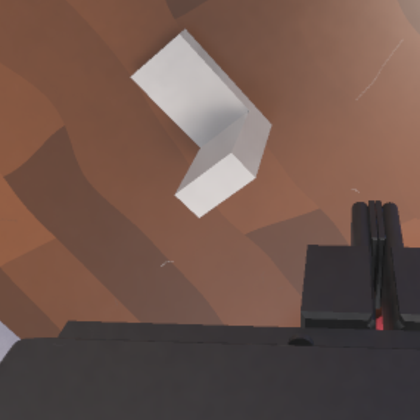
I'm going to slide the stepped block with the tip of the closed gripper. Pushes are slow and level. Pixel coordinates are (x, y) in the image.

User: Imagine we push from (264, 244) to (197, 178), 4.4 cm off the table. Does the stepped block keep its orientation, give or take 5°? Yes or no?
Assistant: No
